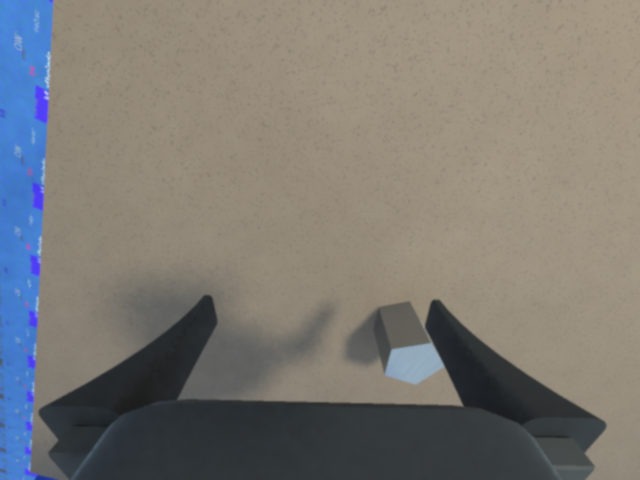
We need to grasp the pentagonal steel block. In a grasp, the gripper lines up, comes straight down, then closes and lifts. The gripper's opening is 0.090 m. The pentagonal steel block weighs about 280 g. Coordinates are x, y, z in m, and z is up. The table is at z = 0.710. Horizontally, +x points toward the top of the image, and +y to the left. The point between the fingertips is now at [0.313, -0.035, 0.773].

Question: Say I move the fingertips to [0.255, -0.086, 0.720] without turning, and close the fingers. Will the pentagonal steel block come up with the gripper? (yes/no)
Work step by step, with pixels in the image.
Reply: Open fingertips: [330, 321] and [455, 324]
Their height above the table: 0.010 m
Way in: clear.
The fingers overlap it by 0.028 m from their tips.
Width at the pads: 0.034 m
Once gripped, the pads press on it about 20° from head-on.
Weight: about 280 g
Center of mass: [404, 339], 0.007 m horizontally from the middle of where it's gripped
The pads can hold that.
Answer: yes
